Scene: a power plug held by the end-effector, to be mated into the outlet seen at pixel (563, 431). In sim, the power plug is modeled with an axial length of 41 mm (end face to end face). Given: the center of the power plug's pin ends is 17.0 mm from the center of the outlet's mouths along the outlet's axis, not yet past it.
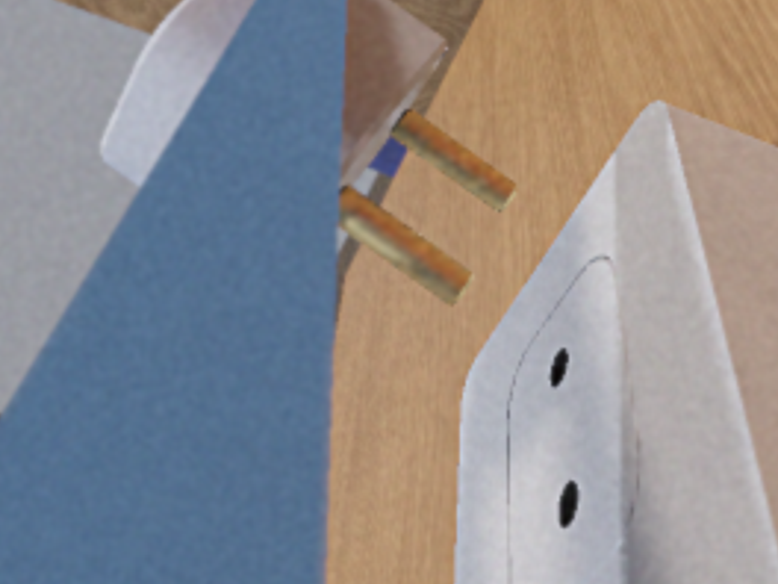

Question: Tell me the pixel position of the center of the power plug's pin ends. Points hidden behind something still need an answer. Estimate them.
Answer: (488, 242)
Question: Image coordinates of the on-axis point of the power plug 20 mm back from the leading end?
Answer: (350, 143)
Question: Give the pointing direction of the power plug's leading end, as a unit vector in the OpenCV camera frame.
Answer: [0.81, 0.58, 0.01]
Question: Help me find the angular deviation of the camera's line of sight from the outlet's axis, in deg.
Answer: 67
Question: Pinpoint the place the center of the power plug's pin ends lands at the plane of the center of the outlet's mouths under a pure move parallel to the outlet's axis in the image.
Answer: (616, 285)
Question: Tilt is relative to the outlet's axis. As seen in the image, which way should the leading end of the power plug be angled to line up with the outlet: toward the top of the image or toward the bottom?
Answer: top
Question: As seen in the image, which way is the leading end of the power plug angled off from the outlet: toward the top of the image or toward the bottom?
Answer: bottom
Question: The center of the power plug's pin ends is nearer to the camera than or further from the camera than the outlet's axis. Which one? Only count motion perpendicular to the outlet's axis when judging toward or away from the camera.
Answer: nearer
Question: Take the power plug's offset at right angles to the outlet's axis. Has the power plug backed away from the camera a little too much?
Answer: No
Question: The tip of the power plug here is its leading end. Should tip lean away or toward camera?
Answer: away
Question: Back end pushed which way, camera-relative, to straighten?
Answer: Toward the camera.
